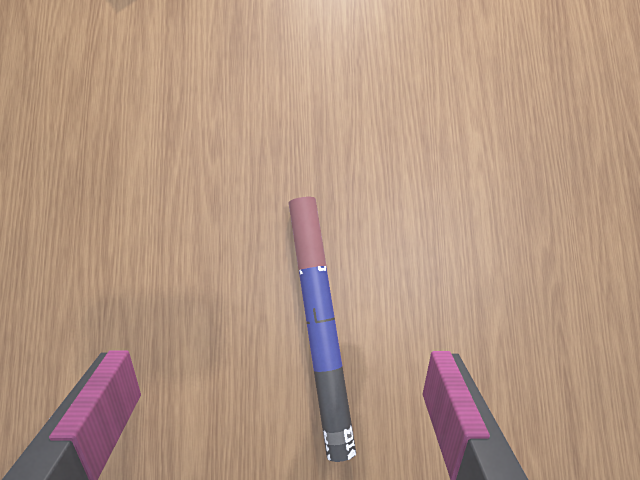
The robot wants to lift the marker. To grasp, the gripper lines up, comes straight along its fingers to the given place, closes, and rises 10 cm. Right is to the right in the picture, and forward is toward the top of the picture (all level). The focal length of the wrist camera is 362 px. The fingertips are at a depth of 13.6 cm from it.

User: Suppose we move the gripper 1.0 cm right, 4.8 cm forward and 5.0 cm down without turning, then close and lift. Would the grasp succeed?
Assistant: No.

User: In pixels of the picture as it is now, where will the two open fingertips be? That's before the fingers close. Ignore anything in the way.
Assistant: [207, 257] and [411, 259]
